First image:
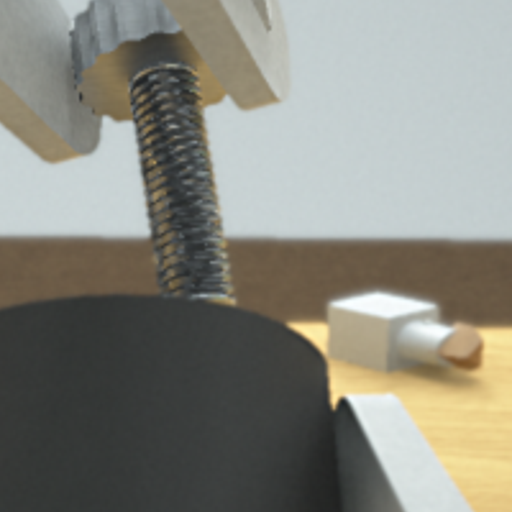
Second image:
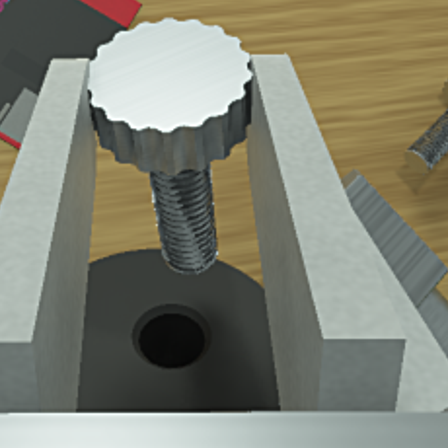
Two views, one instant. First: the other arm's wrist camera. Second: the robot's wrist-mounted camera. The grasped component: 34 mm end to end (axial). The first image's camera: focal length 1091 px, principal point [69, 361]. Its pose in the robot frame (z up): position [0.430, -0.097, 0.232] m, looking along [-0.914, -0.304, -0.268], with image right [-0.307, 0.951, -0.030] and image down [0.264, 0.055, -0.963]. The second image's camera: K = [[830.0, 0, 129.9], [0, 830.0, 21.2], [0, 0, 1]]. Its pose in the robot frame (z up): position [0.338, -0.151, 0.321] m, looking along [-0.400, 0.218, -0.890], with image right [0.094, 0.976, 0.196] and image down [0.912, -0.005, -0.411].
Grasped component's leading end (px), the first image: [199, 311]
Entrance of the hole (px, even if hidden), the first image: [152, 391]
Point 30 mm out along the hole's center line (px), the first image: [146, 130]
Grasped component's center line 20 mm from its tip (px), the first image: [171, 138]
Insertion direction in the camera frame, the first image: [-0.01, 0.92, -0.39]
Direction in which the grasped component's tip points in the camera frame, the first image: [0.11, 0.95, -0.29]
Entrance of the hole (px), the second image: [171, 335]
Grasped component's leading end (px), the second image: [189, 252]
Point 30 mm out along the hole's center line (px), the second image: [162, 167]
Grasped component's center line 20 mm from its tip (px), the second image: [177, 154]
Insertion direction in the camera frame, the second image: [0.06, 0.87, 0.49]
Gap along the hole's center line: 10 mm
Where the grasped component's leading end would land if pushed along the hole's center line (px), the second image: [191, 303]
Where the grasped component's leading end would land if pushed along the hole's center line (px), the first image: [203, 404]
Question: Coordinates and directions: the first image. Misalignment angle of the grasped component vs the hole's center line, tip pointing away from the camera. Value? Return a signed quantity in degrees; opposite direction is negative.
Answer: 7
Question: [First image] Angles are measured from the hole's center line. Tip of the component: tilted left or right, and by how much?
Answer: Right by 6°
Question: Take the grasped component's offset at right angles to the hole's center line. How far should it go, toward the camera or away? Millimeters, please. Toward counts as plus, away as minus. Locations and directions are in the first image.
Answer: +4 mm
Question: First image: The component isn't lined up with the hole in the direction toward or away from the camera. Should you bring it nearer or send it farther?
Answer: Nearer
